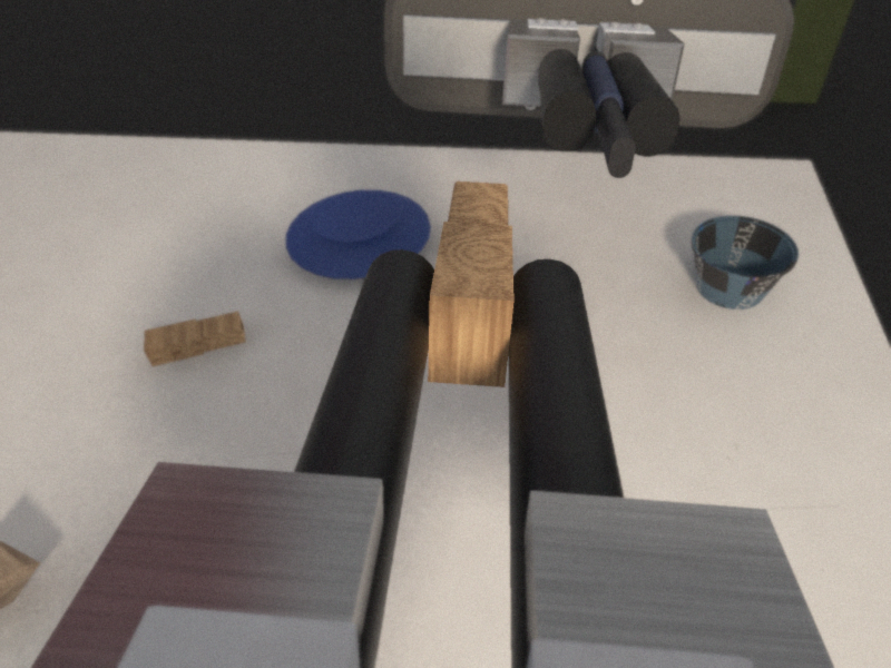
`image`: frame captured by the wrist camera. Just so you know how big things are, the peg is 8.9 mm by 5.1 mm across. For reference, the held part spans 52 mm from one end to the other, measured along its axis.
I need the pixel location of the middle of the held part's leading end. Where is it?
(479, 215)
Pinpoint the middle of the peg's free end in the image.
(621, 158)
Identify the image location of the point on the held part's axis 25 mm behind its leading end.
(475, 265)
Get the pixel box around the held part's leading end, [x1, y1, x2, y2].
[451, 180, 508, 248]
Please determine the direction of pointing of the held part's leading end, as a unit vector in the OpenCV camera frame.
[0.07, -0.55, 0.83]
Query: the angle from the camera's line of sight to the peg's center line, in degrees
19
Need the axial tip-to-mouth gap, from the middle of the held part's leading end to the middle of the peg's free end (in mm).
3.2
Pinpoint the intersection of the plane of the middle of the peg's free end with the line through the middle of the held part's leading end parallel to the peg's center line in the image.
(480, 209)
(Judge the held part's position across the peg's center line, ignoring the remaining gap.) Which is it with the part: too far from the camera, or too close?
Too far from the camera, 9.9 mm.
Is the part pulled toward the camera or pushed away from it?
pushed
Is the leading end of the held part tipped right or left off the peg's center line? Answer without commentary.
Left
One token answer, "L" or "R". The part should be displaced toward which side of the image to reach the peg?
R
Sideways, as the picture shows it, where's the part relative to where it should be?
Too far left
